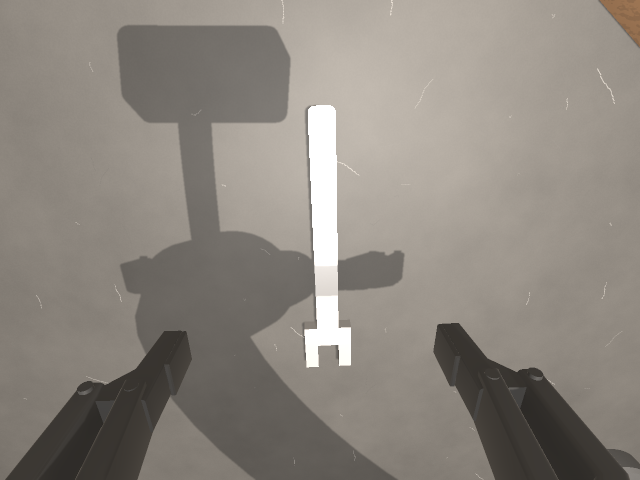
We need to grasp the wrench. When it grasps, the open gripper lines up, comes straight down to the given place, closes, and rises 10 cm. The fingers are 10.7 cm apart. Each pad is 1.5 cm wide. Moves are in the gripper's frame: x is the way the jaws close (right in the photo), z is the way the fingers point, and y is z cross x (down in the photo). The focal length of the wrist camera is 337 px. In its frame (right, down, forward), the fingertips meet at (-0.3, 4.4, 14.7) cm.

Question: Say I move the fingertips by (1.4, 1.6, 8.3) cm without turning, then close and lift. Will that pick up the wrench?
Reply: Yes

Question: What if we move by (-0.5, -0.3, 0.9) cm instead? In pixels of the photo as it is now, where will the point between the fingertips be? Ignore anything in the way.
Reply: (301, 323)

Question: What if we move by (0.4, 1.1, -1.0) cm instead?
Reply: (323, 378)

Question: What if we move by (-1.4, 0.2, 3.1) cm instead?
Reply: (286, 305)

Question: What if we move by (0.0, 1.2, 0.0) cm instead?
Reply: (313, 362)

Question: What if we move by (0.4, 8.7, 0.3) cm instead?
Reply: (323, 465)

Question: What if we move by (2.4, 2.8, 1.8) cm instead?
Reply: (359, 359)

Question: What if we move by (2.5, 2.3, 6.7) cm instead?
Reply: (351, 299)

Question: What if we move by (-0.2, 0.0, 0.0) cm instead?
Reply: (309, 341)
